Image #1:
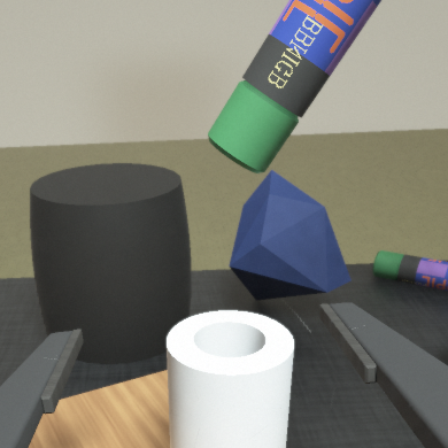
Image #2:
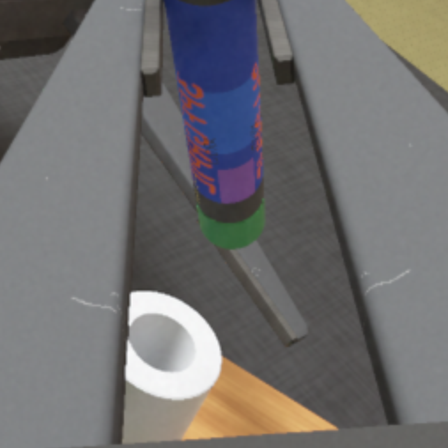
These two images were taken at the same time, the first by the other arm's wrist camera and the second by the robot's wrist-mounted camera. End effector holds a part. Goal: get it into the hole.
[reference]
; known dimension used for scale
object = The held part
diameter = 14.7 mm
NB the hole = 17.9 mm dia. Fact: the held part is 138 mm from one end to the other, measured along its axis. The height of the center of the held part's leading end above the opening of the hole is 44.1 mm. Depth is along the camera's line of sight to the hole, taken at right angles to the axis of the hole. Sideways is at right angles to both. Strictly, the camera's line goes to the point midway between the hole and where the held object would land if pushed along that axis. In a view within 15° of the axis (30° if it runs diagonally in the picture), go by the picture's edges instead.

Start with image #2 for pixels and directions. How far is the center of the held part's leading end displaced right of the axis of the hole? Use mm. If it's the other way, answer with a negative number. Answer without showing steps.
1.3
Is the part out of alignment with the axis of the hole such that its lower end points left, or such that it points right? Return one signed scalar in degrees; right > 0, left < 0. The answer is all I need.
14
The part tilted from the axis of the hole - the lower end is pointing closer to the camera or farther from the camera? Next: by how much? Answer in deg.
30° farther
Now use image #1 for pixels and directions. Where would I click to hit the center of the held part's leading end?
(234, 156)
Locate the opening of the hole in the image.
(229, 338)
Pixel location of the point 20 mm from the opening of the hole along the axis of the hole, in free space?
(231, 263)
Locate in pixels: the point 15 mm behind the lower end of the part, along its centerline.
(275, 92)
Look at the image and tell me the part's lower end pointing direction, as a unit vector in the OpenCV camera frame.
[-0.51, 0.74, 0.43]
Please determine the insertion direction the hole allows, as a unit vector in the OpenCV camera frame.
[0.04, 0.87, 0.50]
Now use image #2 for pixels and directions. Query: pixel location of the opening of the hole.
(162, 341)
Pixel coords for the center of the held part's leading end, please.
(232, 220)
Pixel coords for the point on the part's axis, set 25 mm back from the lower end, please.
(226, 165)
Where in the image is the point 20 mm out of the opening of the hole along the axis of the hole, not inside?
(190, 287)
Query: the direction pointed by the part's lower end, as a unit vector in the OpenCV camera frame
[0.12, 0.62, 0.78]
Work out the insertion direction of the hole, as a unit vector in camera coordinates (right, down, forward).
[-0.33, 0.81, 0.48]
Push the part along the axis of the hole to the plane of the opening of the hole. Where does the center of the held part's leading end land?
(165, 347)
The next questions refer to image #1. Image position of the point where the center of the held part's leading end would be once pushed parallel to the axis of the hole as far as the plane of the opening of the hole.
(230, 335)
